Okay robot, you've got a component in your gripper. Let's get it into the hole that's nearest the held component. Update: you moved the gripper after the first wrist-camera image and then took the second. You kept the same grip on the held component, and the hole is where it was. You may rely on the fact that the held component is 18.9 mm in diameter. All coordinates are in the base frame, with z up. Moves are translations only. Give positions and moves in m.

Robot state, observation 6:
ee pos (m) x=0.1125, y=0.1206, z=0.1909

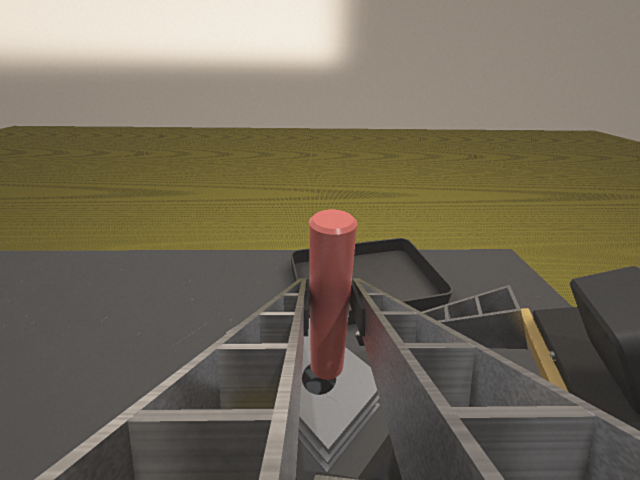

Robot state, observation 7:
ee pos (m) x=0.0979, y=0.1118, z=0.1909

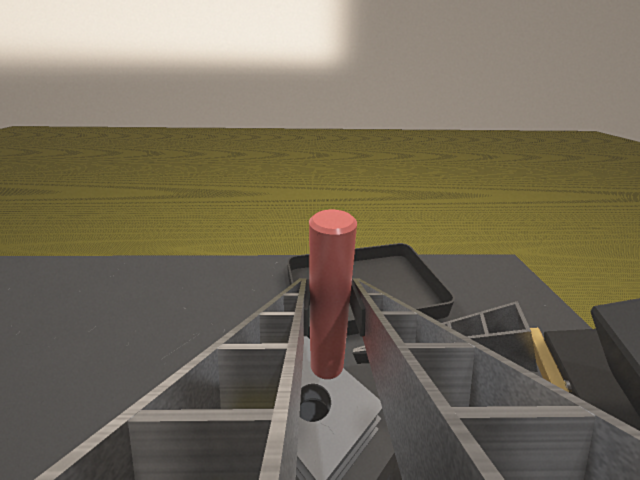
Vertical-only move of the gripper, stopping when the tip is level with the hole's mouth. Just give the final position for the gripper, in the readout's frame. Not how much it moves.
x=0.0979, y=0.1118, z=0.1520
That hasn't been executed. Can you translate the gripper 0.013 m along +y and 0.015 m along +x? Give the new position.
x=0.1129, y=0.1248, z=0.1909
